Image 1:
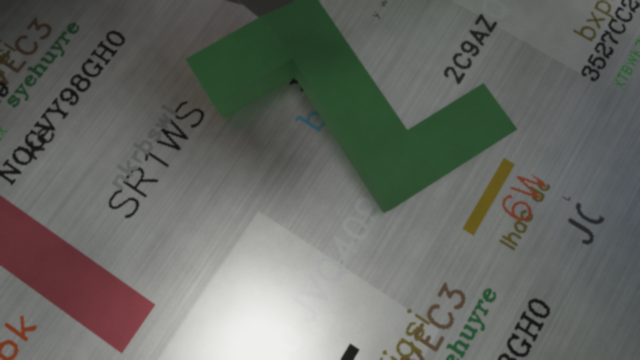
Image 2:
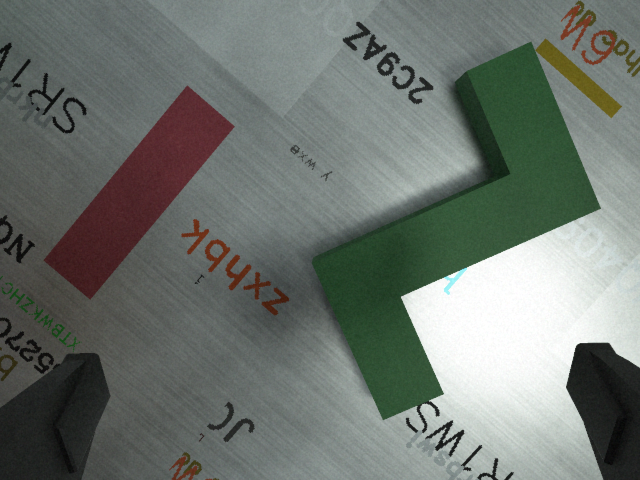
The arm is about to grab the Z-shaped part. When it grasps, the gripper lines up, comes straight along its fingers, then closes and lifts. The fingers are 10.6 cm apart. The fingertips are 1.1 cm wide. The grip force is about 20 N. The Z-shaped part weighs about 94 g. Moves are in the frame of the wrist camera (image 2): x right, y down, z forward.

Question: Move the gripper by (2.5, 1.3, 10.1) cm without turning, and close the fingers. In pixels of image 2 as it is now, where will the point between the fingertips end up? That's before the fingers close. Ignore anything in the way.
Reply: (390, 346)

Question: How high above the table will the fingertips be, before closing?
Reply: 1.2 cm

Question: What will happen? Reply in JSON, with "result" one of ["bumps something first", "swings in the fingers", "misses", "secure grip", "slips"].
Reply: {"result": "secure grip"}

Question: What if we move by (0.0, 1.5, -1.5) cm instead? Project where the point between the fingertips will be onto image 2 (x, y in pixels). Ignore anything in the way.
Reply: (337, 462)

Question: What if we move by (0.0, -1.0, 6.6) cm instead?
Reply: (330, 299)
